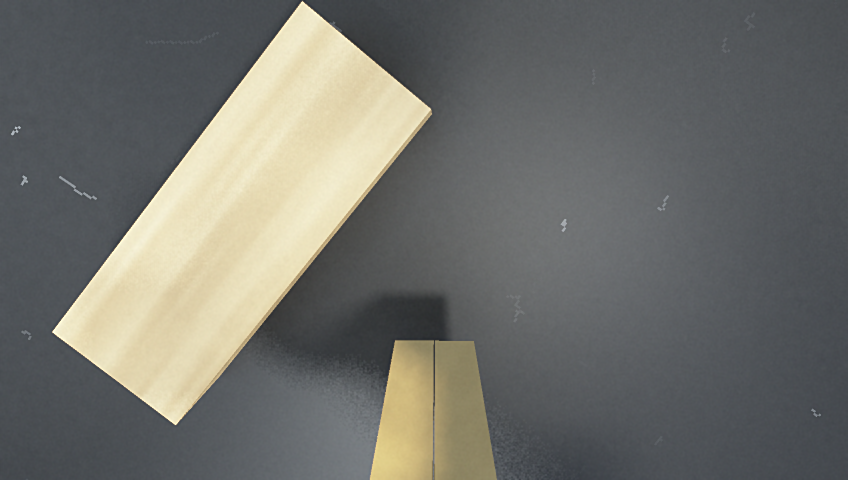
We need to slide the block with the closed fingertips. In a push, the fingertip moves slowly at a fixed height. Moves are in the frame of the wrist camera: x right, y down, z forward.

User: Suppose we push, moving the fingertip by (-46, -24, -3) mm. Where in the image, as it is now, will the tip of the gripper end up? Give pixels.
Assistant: (136, 217)

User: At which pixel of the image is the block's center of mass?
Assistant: (254, 215)

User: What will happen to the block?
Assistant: It slides, and turns clockwise by about 50° (seen from above).

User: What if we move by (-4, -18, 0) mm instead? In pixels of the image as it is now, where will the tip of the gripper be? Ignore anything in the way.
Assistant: (408, 253)

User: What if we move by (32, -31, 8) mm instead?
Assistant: (618, 176)

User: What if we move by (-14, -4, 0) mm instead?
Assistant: (344, 339)
